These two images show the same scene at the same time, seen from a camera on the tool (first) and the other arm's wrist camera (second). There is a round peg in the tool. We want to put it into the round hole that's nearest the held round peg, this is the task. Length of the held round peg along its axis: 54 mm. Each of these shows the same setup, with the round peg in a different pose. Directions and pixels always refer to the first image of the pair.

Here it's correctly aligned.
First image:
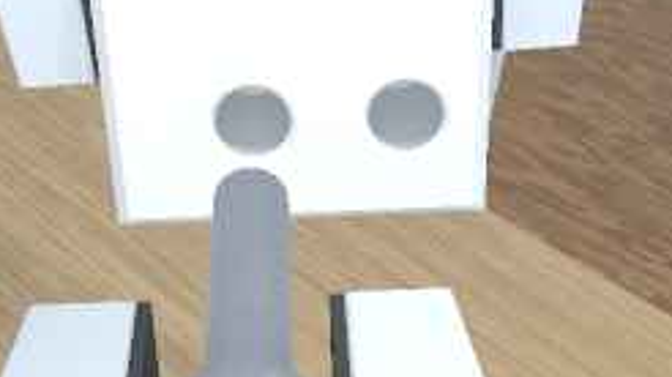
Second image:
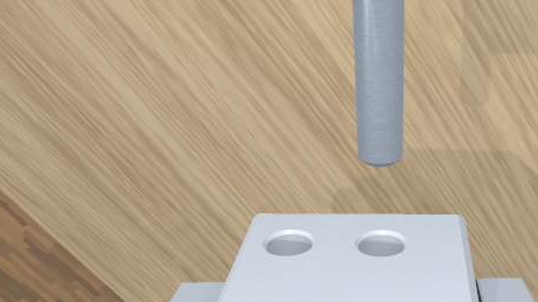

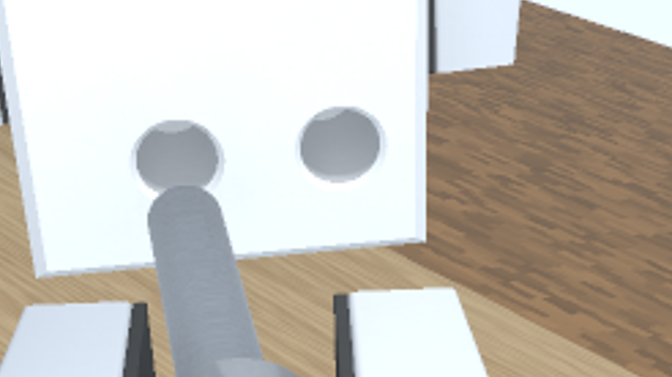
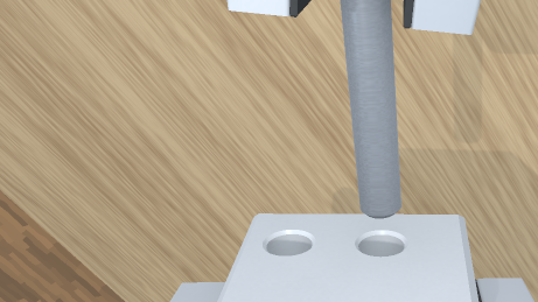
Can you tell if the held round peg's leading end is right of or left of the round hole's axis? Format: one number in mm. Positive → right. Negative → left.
0.1
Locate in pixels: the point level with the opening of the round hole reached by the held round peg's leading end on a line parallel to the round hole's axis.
[181, 194]
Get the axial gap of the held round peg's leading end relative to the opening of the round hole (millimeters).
4.9 mm

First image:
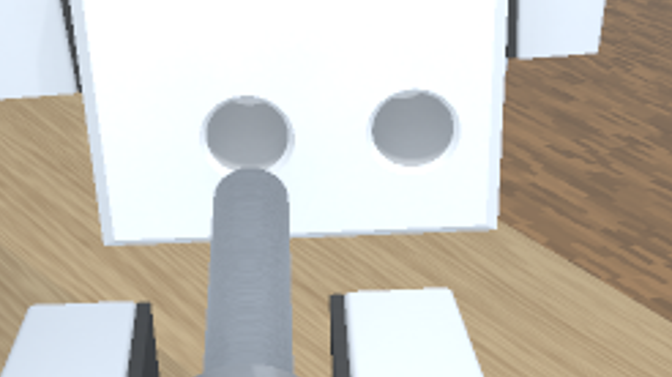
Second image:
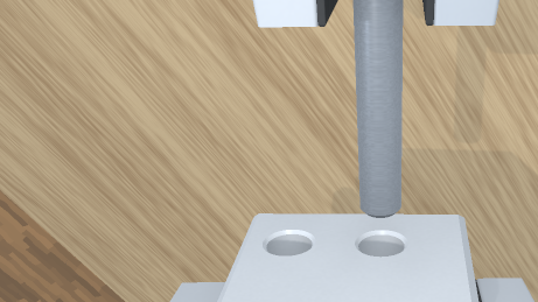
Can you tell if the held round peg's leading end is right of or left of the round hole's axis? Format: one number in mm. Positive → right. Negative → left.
0.6
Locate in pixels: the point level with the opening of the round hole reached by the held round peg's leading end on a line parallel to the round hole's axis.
[251, 175]
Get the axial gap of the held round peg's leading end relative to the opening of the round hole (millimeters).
4.7 mm

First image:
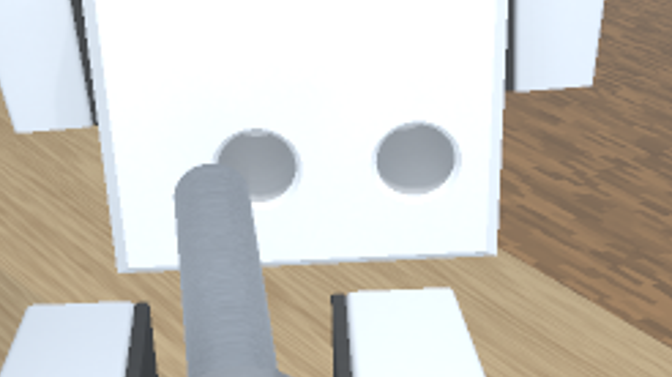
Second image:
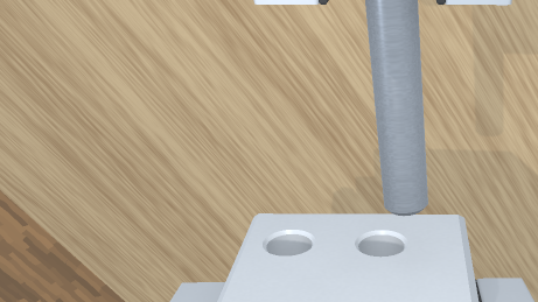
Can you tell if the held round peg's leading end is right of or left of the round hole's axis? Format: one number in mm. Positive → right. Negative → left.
-4.9
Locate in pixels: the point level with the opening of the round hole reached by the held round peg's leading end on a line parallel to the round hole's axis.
[213, 155]
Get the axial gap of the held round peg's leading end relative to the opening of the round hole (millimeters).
8.4 mm
